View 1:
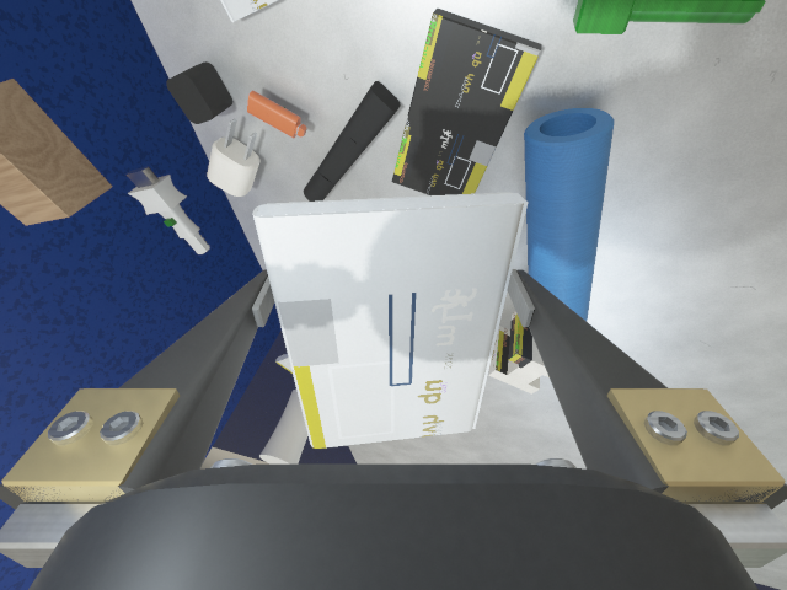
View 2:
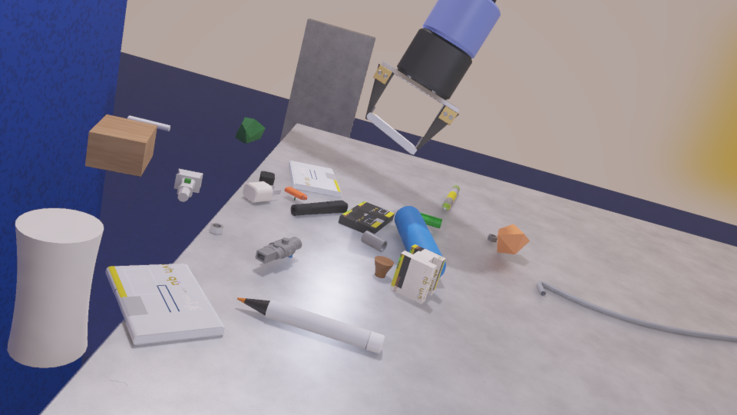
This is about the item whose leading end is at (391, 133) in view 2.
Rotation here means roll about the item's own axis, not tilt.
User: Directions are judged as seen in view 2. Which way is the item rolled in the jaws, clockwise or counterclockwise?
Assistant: Clockwise
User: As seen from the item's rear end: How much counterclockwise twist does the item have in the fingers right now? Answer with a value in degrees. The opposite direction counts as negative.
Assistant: 7
